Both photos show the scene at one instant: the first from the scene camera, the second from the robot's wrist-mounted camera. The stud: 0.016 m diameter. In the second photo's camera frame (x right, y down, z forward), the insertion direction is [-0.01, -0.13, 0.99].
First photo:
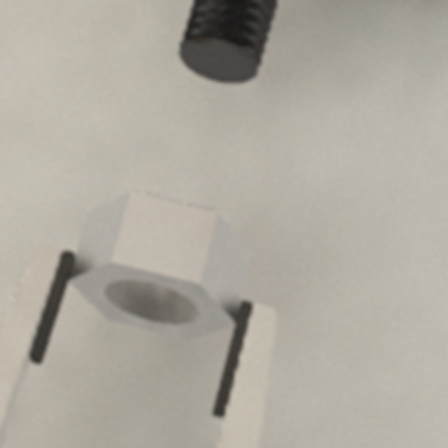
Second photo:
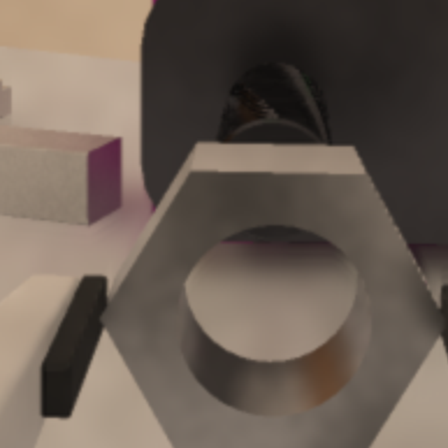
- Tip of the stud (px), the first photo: (217, 64)
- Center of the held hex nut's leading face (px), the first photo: (170, 231)
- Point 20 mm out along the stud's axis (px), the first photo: (189, 159)
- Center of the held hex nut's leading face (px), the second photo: (271, 276)
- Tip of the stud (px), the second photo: (272, 180)
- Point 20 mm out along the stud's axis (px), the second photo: (270, 230)
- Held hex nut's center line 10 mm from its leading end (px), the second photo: (273, 308)
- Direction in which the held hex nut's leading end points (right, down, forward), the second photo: [-0.04, -0.07, 1.00]
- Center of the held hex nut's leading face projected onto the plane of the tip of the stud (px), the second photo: (274, 181)
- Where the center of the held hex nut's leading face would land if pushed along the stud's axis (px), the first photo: (219, 64)
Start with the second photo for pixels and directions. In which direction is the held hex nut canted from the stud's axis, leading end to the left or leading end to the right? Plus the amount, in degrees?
Left, 1.6 degrees
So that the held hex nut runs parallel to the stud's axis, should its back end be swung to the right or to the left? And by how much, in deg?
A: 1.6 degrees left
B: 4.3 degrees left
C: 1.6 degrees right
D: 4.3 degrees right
A
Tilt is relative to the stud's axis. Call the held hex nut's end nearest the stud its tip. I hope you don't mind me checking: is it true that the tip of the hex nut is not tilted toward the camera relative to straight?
Yes
